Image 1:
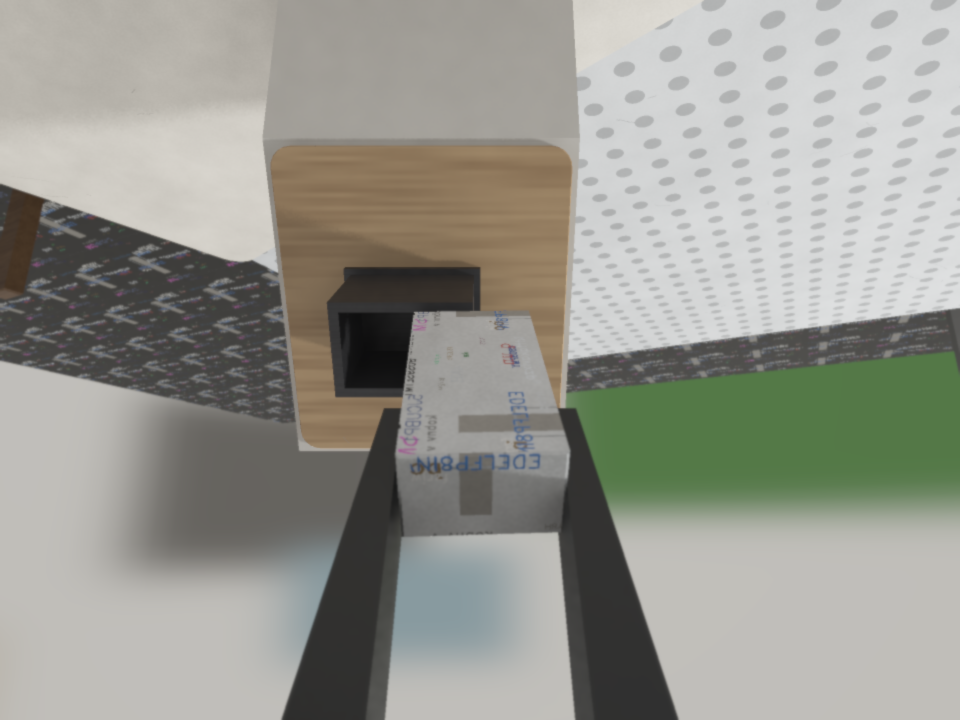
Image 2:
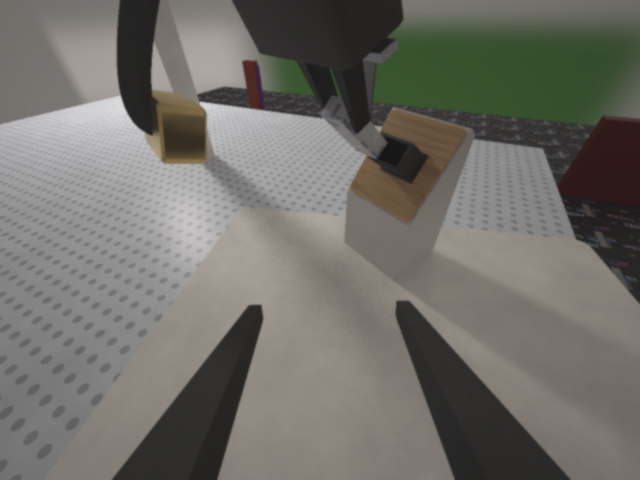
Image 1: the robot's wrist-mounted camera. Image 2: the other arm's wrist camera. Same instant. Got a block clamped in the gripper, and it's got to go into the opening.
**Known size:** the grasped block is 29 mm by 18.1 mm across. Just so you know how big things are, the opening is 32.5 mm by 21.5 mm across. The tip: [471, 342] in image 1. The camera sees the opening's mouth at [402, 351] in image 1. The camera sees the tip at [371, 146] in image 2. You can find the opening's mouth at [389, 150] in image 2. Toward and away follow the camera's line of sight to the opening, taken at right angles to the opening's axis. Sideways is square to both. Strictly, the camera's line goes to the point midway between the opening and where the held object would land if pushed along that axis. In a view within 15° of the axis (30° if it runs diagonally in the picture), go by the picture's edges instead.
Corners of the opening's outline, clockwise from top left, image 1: [338, 312], [462, 312], [463, 388], [344, 388]
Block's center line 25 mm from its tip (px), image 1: [475, 391]
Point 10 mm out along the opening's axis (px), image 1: [397, 365]
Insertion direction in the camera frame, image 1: [0.00, -0.36, 0.93]
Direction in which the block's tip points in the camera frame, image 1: [-0.04, -0.46, 0.89]
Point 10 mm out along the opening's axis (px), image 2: [384, 146]
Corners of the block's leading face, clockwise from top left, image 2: [366, 135], [387, 143], [376, 159], [356, 150]
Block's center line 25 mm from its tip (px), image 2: [358, 132]
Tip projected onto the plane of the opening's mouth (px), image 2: [372, 148]
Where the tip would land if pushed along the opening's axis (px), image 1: [471, 338]
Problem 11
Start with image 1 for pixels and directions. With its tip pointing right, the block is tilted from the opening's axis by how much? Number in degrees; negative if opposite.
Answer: -4
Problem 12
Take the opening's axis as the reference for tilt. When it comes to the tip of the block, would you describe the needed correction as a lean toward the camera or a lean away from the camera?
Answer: Away
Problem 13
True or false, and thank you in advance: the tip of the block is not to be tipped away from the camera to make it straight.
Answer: False
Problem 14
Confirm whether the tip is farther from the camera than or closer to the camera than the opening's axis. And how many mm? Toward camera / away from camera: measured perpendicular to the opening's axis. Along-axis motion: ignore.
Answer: 7.3 mm closer
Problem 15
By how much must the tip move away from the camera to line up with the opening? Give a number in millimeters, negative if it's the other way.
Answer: +7.3
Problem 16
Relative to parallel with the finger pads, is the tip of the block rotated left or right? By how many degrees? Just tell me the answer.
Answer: 3° left
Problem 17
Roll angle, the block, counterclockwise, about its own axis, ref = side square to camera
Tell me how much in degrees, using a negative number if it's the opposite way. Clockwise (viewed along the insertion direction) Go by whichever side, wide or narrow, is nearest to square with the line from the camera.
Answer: -4
